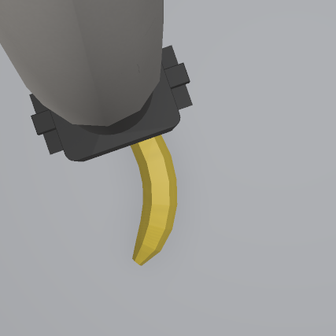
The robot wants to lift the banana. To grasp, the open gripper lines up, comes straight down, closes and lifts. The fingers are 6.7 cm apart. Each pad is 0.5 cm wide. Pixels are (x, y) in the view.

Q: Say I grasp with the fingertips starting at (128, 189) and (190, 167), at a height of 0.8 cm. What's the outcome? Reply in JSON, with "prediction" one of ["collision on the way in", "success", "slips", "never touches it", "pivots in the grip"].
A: {"prediction": "success"}
